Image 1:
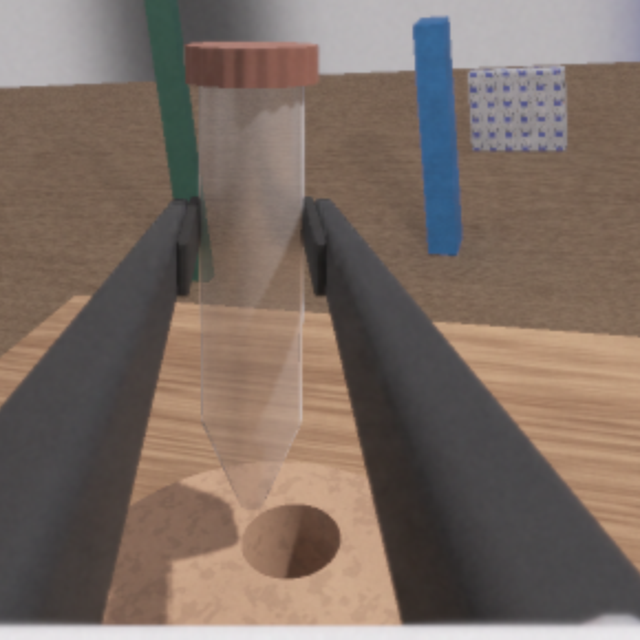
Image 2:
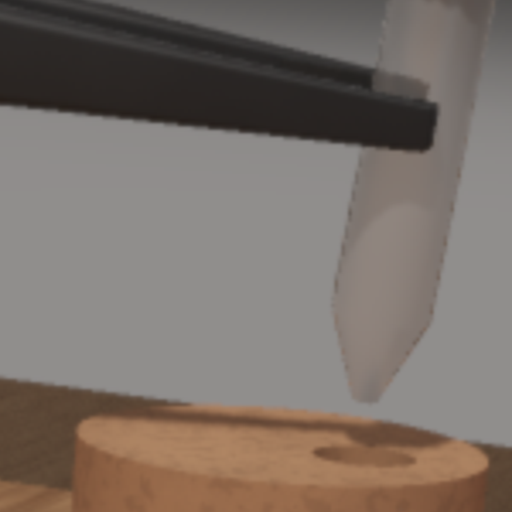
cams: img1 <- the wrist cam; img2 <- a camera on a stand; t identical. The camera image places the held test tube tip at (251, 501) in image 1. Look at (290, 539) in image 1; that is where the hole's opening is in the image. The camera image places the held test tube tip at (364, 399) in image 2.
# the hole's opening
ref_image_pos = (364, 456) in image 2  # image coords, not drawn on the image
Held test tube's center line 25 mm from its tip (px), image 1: (251, 390)
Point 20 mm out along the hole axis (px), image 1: (280, 458)
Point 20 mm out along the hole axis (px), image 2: (372, 360)
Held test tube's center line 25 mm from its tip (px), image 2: (386, 284)
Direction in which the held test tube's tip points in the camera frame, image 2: [-0.19, 0.95, 0.25]
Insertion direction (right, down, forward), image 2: [-0.09, 0.98, 0.15]
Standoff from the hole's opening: 10.6 mm
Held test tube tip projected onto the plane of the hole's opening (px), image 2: (359, 449)
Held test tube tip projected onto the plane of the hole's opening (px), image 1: (257, 544)
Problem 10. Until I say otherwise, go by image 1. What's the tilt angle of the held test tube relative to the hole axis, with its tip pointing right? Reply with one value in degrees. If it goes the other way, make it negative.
-7
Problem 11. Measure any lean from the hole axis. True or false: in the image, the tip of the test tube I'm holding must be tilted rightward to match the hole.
True
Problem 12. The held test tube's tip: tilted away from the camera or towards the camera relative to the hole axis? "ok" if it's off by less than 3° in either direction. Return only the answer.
Towards
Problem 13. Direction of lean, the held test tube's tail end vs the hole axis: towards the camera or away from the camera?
Away
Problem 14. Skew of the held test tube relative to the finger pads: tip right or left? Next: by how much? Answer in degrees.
0°
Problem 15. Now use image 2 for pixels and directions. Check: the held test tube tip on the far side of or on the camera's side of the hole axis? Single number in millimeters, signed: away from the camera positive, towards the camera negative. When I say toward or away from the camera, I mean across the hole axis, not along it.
+7.2
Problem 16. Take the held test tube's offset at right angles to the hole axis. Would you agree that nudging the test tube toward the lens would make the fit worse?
No
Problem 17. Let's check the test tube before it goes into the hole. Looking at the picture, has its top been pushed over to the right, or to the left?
Right
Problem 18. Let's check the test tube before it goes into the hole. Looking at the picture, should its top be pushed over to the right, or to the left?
Left
